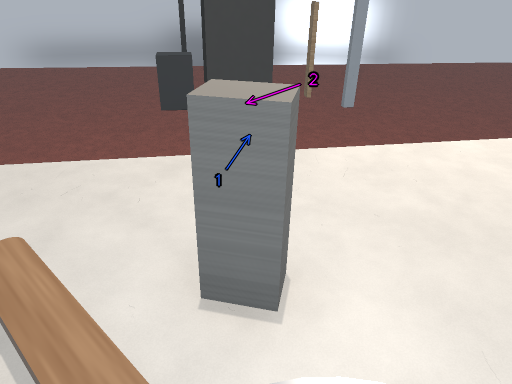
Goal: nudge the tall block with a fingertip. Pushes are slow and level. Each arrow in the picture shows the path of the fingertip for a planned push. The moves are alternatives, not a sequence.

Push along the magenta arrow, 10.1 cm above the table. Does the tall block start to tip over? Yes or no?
Yes

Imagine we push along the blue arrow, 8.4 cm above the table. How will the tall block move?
It starts to tip over.
